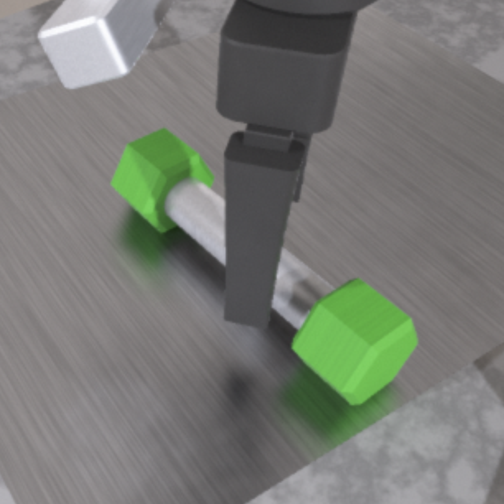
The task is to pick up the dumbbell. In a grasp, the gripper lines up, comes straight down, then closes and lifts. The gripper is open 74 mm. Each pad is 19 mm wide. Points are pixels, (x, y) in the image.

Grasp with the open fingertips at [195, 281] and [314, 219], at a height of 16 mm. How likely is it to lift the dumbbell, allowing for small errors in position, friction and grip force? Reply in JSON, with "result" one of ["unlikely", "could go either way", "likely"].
{"result": "likely"}
